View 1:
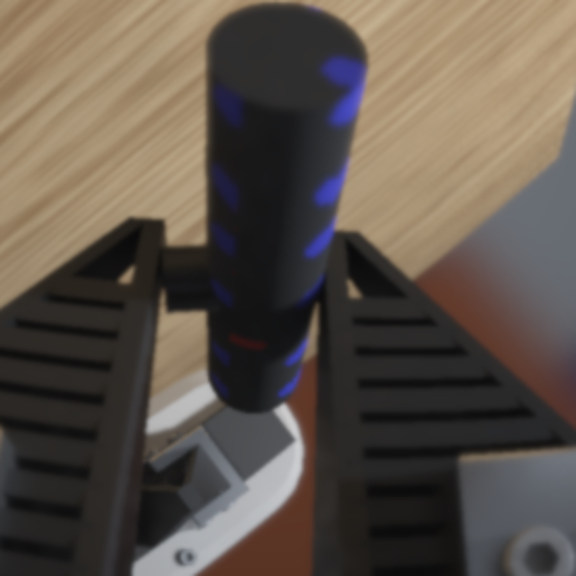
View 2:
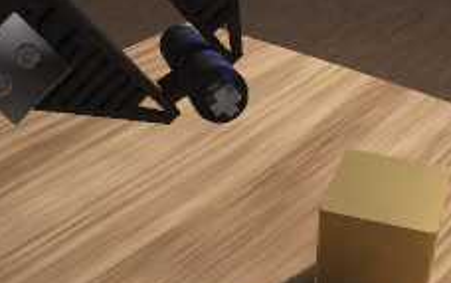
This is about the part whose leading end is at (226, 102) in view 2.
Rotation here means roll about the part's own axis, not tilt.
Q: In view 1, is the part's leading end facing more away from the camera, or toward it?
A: away
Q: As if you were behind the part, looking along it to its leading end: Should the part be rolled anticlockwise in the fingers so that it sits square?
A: no
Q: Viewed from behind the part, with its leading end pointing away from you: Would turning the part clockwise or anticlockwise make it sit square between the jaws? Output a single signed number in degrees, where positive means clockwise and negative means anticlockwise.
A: 9
